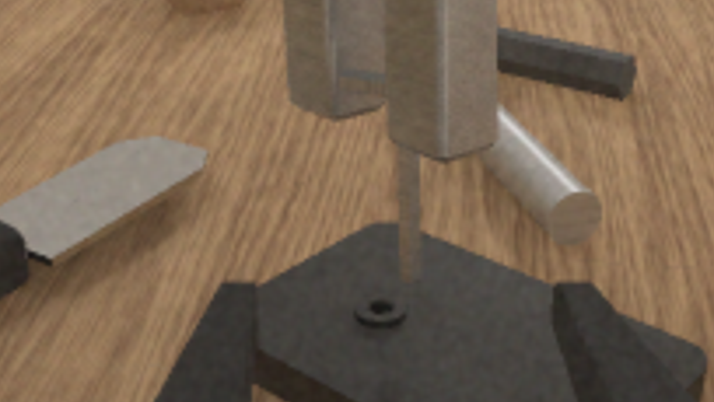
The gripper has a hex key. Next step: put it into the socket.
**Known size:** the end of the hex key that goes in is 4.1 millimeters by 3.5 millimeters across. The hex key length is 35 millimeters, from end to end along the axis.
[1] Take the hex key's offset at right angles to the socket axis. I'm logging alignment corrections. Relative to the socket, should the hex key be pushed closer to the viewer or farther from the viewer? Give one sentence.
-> It should be pushed farther from the viewer.
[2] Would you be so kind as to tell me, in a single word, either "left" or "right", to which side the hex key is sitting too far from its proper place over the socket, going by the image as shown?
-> right
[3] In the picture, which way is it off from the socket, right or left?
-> right
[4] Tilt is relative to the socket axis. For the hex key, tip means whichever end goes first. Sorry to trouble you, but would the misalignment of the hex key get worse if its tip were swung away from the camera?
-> No
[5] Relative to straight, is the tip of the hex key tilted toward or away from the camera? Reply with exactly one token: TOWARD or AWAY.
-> TOWARD
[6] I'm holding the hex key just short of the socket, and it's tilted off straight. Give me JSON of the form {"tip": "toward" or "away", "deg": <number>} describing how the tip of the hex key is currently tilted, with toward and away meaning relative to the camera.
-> {"tip": "toward", "deg": 6}
